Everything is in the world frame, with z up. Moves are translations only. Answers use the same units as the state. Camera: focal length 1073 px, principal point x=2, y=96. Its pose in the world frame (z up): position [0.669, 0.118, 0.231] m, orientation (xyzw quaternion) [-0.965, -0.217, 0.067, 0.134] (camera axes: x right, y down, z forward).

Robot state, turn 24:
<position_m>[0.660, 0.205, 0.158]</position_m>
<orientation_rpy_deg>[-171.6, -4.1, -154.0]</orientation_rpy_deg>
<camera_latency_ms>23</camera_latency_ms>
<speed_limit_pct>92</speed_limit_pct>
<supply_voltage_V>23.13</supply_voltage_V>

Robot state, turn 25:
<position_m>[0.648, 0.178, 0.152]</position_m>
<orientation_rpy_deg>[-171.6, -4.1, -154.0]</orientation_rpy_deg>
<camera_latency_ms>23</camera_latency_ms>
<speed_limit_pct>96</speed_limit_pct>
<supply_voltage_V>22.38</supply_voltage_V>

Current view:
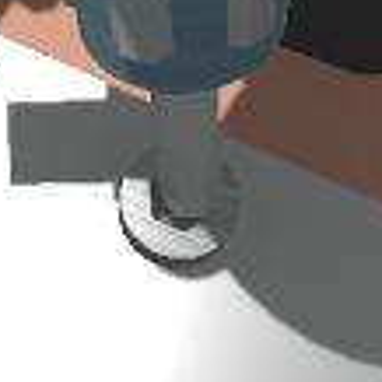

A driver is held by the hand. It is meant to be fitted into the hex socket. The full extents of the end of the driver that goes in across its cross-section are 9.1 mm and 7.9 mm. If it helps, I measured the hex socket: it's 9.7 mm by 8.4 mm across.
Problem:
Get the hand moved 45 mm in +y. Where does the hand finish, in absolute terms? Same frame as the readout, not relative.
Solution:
[0.648, 0.223, 0.152]
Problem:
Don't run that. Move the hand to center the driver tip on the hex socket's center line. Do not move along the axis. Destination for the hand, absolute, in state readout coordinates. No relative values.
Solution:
[0.647, 0.178, 0.152]
